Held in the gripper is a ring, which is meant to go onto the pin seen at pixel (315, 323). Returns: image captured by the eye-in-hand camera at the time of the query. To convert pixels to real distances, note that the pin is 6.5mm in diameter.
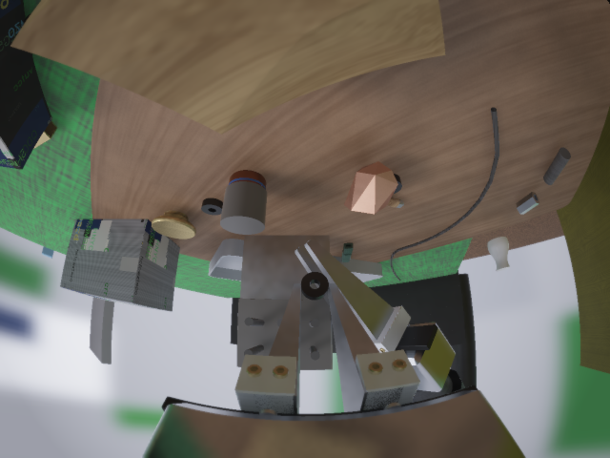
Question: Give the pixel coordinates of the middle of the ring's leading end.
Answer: (314, 287)
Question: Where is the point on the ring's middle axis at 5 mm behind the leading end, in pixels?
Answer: (314, 285)
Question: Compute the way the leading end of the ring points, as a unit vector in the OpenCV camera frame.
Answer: [0.01, 0.58, 0.82]
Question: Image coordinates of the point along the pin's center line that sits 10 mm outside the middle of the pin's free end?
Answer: (315, 322)
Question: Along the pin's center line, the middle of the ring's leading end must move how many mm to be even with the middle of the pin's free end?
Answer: Hard to tell from nearly end-on: about 2 to 21 mm. A look from the side would settle it.
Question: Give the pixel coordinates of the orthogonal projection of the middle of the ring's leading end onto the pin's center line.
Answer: (315, 322)
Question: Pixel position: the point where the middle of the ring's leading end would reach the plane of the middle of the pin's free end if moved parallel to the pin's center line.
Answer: (314, 289)
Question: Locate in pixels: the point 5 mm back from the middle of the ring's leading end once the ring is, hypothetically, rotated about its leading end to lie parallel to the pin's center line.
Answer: (314, 286)
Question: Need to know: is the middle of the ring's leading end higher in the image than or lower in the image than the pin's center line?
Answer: higher
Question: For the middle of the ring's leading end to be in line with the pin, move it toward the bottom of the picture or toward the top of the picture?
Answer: down
